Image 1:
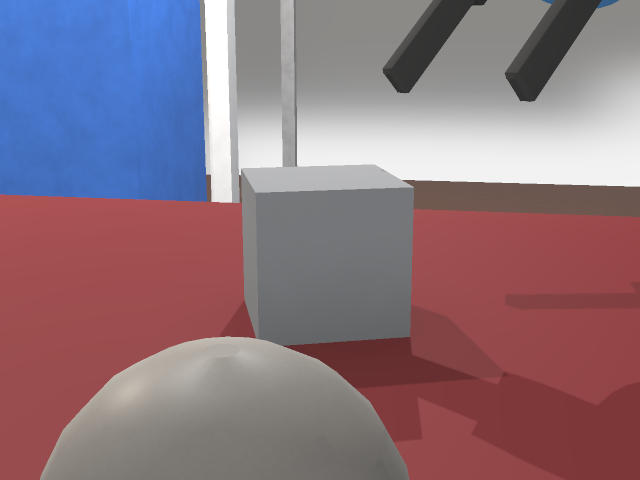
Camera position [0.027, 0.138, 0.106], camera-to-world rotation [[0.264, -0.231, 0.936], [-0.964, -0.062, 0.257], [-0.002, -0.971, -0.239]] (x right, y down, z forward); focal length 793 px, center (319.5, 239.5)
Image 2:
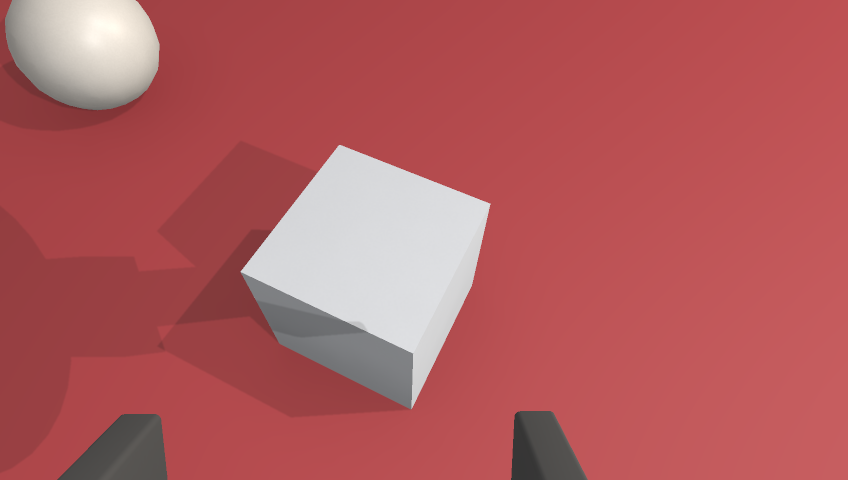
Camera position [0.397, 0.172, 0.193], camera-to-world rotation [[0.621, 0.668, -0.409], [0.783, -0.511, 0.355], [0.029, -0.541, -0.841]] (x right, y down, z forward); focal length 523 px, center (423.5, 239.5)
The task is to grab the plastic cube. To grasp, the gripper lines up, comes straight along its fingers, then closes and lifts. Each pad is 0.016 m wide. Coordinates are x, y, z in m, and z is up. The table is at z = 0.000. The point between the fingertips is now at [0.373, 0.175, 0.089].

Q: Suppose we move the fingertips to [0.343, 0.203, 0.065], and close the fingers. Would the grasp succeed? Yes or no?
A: No

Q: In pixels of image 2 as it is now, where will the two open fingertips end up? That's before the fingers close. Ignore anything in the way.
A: [257, 306] and [496, 305]

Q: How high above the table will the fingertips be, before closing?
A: 0.065 m

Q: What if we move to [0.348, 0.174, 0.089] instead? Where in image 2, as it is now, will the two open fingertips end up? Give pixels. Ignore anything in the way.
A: [115, 349] and [427, 347]

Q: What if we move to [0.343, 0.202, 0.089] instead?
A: [229, 262] and [509, 262]

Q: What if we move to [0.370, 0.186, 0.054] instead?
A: [260, 438] and [512, 435]

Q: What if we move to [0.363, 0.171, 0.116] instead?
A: [49, 367] and [478, 365]

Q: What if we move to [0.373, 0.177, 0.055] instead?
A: [232, 470] and [494, 467]
